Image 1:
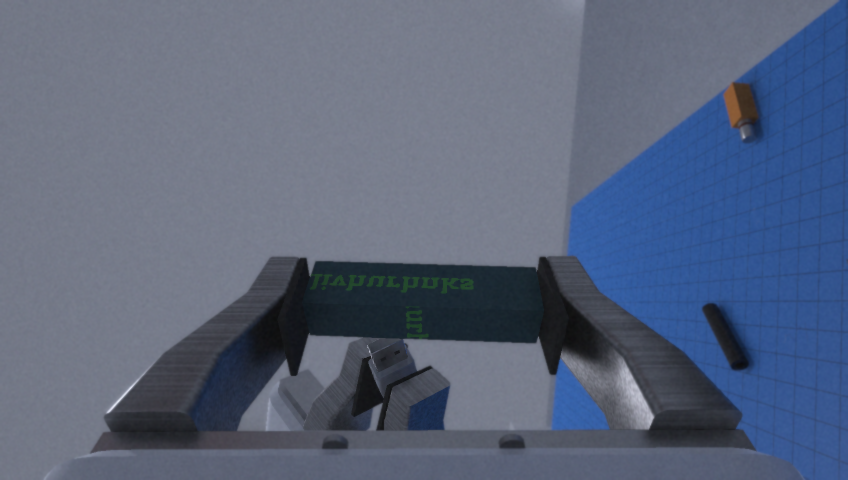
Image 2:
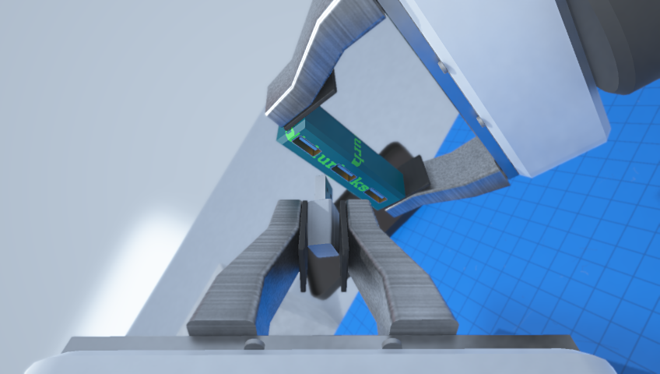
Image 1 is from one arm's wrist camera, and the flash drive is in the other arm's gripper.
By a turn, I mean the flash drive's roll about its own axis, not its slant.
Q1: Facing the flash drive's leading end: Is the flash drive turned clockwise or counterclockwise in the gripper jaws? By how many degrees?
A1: clockwise, 16.0 degrees
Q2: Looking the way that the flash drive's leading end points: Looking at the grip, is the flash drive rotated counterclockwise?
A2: yes
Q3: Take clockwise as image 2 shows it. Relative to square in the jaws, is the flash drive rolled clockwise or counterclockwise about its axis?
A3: counterclockwise
